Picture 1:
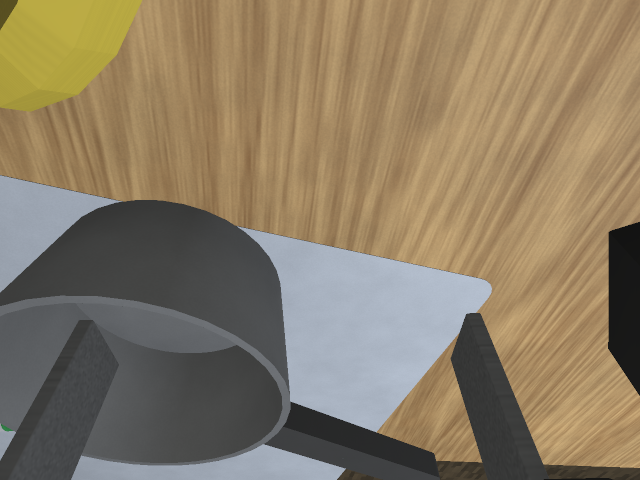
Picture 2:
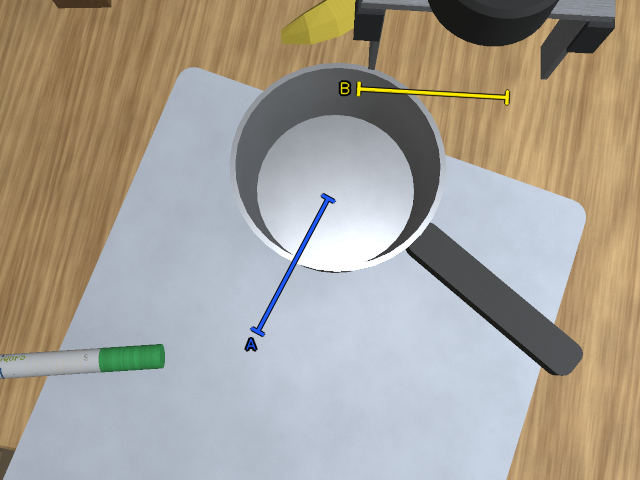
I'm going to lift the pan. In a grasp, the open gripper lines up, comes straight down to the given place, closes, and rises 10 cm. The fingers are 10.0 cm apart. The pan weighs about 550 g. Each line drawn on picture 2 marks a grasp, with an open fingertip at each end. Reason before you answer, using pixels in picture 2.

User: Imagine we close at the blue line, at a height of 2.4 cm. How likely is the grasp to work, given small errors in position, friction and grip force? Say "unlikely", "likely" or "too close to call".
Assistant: Open fingertips: [257, 331] and [328, 198]
Way in: clear.
The fingers overlap it by 4.2 cm from their tips.
Width at the pads: 1.0 cm
Once gripped, the pads press on it about 5° from head-on.
Weight: about 550 g
Center of mass: [344, 188], 6.1 cm horizontally from the middle of where it's gripped
The pads can hold that.
Answer: likely
